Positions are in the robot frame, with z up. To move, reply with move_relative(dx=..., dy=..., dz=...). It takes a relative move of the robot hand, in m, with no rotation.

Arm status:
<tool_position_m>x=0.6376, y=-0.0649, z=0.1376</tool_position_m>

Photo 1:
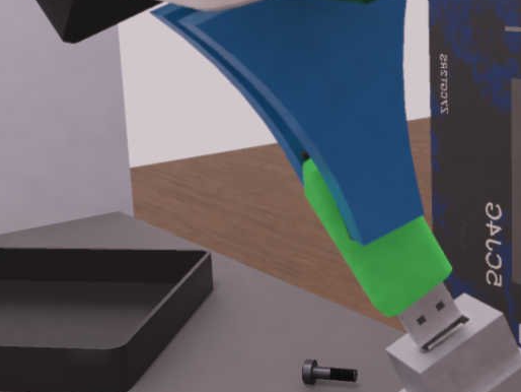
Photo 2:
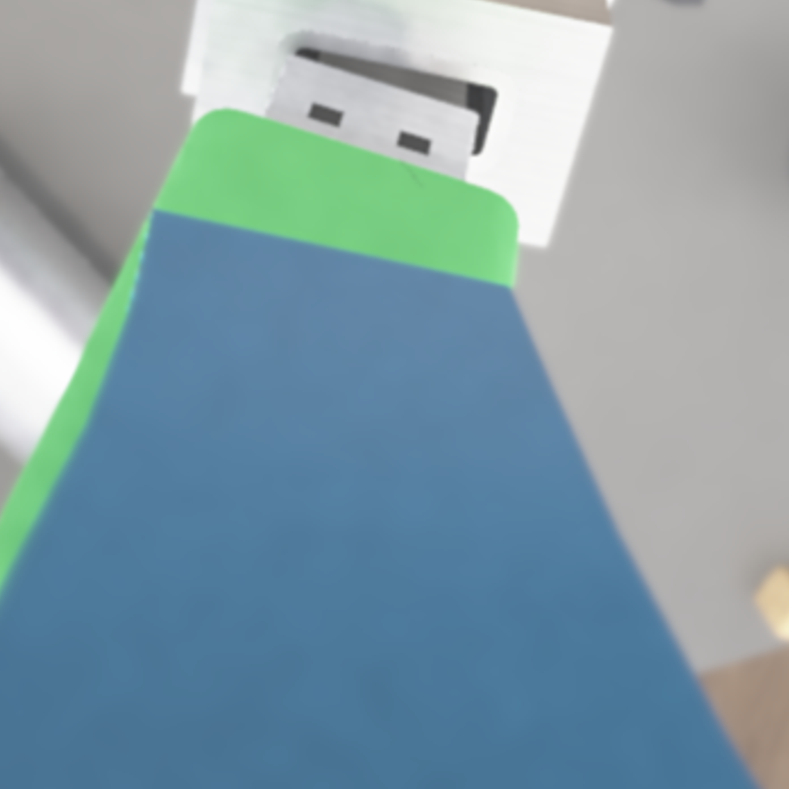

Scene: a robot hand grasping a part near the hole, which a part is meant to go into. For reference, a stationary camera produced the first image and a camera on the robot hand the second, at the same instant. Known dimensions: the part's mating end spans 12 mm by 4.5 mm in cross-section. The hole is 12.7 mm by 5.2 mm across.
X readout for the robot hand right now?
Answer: 0.6376
